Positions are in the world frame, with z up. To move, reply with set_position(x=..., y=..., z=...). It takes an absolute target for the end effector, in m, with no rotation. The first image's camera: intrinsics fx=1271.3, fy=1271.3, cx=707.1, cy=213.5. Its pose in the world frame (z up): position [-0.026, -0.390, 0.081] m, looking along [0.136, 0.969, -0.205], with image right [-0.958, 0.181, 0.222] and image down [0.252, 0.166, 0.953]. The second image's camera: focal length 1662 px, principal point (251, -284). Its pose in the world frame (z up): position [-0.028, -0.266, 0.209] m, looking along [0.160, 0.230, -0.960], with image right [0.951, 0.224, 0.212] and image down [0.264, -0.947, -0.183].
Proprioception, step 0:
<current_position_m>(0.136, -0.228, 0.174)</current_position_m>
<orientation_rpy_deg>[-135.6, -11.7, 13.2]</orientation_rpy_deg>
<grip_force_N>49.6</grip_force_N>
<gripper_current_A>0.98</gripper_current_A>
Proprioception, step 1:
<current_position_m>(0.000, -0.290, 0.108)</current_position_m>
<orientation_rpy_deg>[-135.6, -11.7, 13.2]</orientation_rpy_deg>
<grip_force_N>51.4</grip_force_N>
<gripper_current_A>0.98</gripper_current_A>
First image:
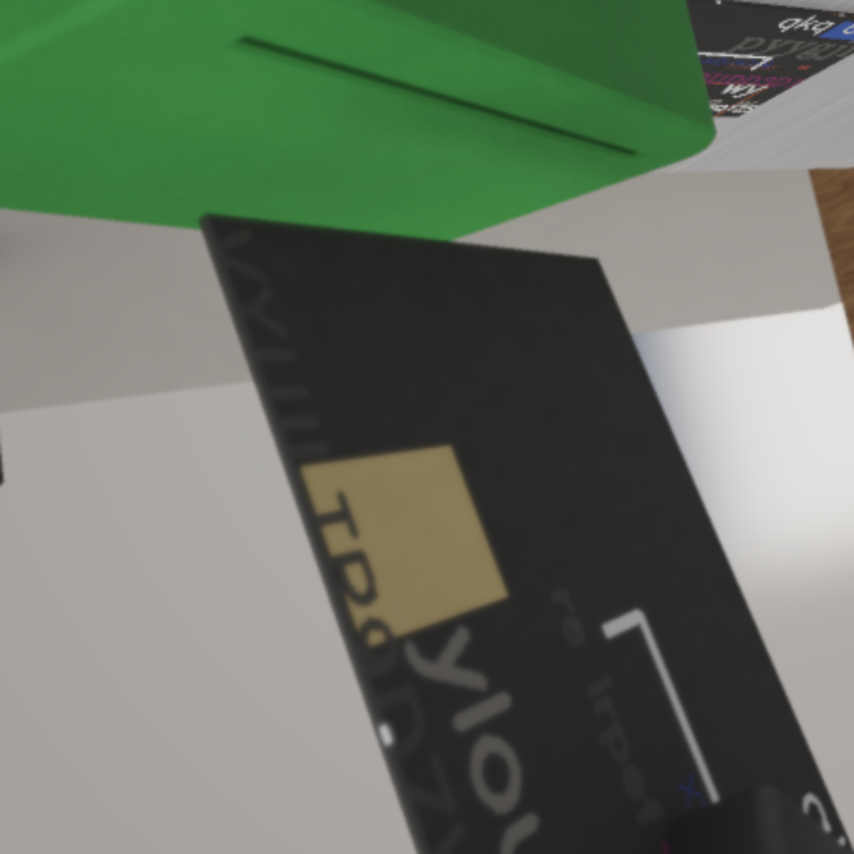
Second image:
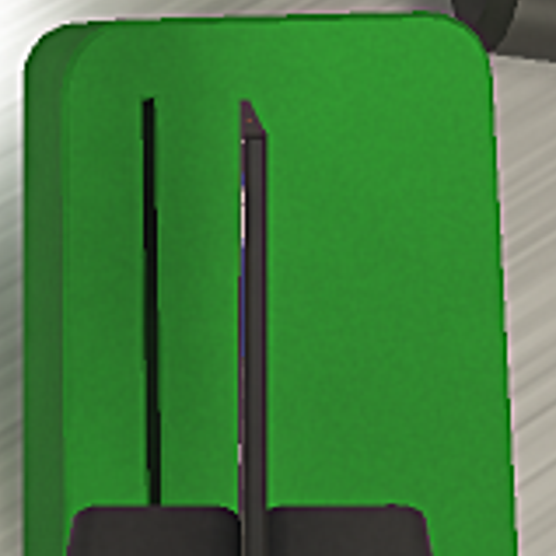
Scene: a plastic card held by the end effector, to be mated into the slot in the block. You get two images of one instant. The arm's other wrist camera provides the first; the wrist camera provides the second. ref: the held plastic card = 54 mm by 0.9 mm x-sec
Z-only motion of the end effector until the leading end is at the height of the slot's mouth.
set_position(x=0.000, y=-0.290, z=0.099)
